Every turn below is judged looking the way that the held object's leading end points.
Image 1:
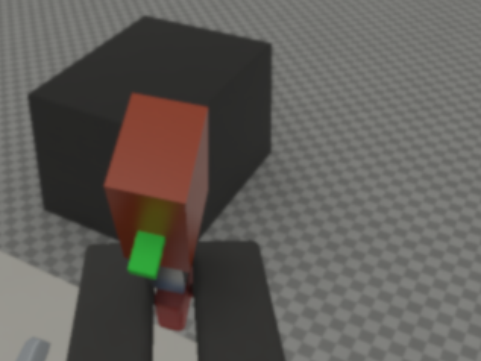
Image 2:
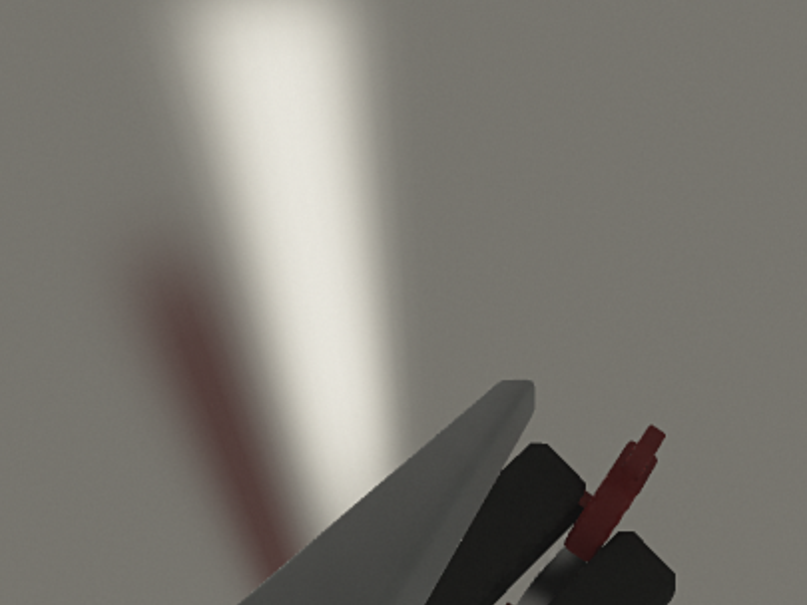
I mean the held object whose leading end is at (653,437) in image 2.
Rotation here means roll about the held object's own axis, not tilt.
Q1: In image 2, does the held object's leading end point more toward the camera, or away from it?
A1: toward
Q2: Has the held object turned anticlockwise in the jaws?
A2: no
